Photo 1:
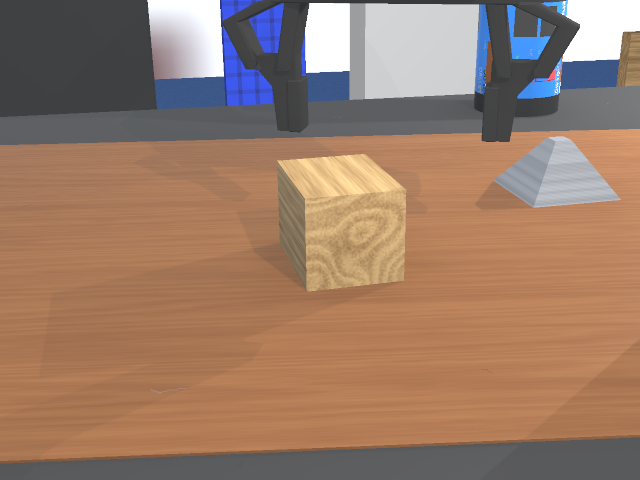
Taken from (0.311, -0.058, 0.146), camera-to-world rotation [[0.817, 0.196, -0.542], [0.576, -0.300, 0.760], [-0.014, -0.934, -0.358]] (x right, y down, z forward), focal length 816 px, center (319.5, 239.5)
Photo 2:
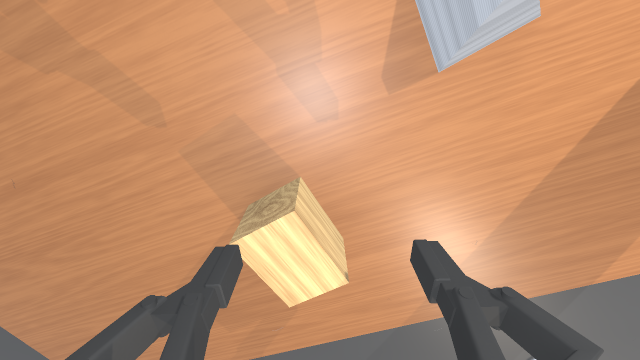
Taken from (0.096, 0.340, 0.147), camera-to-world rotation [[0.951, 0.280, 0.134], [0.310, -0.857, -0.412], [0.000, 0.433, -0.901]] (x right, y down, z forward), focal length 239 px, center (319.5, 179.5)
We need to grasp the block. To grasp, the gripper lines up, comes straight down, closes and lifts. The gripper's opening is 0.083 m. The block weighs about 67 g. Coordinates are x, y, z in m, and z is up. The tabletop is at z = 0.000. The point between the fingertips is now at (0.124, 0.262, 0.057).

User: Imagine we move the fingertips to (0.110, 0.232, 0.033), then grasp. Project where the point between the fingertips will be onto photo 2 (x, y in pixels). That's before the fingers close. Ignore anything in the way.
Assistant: (287, 256)

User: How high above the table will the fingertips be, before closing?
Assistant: 0.033 m

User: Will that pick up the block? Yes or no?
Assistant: Yes

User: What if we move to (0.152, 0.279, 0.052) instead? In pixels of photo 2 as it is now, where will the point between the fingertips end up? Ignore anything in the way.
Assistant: (389, 234)

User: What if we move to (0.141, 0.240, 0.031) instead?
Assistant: (339, 255)

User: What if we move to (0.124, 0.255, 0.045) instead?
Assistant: (321, 247)

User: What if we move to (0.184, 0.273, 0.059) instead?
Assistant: (447, 268)

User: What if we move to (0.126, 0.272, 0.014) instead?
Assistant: (331, 194)

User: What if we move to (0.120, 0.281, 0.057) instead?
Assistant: (331, 220)

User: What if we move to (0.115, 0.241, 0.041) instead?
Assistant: (298, 256)
